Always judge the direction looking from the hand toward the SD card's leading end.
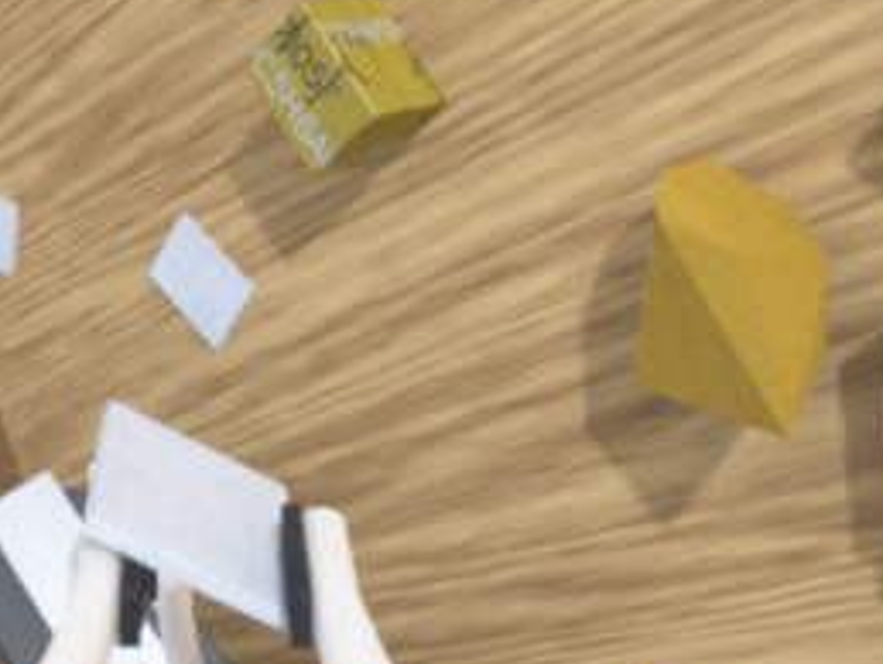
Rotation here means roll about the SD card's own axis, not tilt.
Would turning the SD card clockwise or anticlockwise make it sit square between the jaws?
Anticlockwise

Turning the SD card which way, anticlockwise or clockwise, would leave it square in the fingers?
Anticlockwise
